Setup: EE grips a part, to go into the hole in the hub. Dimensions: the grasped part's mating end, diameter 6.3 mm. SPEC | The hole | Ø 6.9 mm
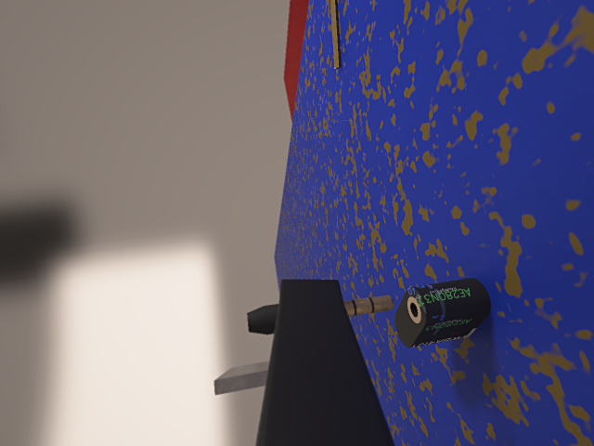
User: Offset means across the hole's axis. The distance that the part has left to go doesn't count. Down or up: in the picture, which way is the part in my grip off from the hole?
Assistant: up
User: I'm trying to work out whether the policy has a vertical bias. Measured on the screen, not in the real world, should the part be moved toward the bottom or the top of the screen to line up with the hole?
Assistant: Bottom
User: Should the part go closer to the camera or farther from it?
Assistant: Farther
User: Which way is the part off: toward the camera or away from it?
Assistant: Toward the camera, 13.3 mm.
